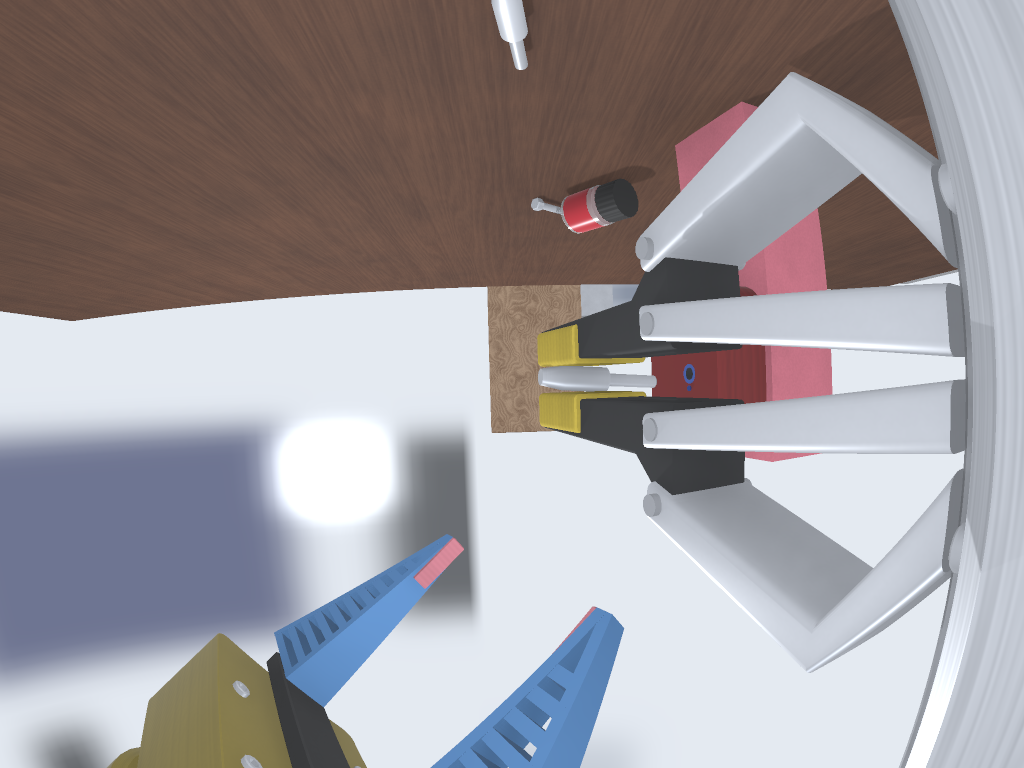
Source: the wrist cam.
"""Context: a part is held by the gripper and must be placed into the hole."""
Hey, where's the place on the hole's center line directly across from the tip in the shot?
[654, 374]
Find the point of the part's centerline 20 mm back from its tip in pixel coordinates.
[599, 379]
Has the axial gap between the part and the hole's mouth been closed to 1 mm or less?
no
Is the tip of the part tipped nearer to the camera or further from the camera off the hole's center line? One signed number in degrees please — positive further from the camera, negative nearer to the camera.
-2
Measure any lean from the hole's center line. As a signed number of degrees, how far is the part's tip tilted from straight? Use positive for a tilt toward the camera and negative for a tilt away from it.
+2°
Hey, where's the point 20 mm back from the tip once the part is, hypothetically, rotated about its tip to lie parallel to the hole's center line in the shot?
[600, 383]
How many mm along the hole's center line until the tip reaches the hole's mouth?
14 mm
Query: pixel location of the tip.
[654, 381]
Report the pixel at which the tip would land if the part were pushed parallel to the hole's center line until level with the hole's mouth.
[690, 380]
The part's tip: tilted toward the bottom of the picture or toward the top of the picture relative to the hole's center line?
down
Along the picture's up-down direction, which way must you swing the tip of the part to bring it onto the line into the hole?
Upward
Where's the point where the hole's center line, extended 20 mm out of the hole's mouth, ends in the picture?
[639, 375]
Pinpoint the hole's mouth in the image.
[689, 373]
